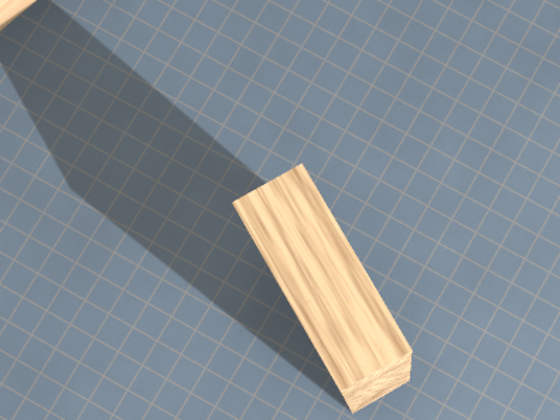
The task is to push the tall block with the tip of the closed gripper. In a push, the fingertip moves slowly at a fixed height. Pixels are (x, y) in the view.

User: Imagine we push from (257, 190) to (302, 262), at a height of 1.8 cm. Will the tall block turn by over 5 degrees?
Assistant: No
